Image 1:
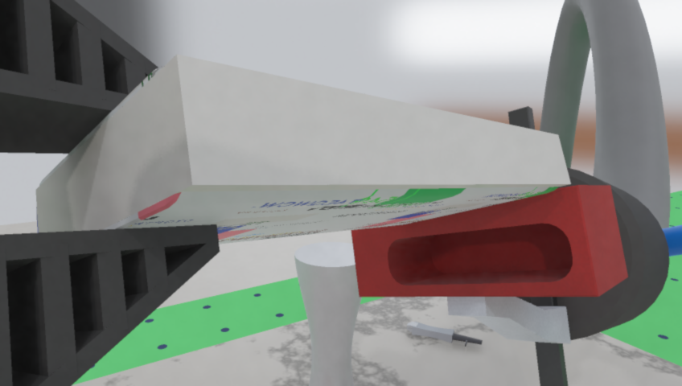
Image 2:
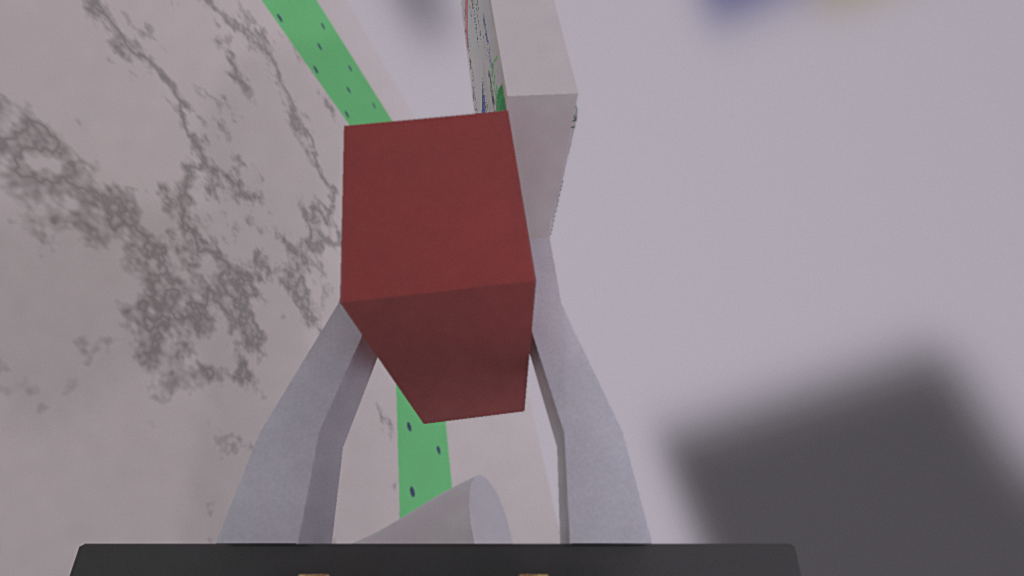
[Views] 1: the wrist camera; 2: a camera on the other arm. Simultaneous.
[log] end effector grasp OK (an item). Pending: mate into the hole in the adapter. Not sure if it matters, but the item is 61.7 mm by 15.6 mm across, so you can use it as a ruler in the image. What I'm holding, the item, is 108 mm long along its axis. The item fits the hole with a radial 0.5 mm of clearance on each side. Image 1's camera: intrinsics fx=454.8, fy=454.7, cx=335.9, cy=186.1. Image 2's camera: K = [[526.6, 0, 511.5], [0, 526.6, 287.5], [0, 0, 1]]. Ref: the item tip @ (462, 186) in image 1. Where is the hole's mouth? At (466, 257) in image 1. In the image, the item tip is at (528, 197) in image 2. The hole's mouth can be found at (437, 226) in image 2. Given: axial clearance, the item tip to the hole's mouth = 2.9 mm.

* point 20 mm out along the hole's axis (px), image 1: (433, 265)
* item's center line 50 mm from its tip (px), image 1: (354, 186)
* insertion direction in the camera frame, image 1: [0.69, 0.00, 0.73]
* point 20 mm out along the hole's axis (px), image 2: (432, 162)
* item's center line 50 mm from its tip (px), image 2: (503, 58)
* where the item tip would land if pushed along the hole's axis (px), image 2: (530, 207)
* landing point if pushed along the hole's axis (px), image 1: (467, 186)
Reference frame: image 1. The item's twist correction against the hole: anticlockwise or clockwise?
The twist correction is clockwise.
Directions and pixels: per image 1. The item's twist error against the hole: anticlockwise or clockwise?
The twist error is anticlockwise.
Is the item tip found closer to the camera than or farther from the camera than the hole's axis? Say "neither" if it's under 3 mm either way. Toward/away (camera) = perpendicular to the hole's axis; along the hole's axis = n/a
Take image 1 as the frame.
closer
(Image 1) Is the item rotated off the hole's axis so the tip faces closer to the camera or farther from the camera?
closer
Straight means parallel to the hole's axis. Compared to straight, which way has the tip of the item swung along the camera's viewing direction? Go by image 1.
Toward the camera
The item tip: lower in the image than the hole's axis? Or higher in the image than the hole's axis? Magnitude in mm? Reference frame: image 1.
higher, 22.5 mm
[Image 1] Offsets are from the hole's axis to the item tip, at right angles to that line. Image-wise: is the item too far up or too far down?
Too far up
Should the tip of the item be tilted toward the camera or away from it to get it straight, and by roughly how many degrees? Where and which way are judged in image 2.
Away from the camera, 2°
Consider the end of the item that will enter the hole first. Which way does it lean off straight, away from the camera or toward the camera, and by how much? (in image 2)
Toward the camera, 2°
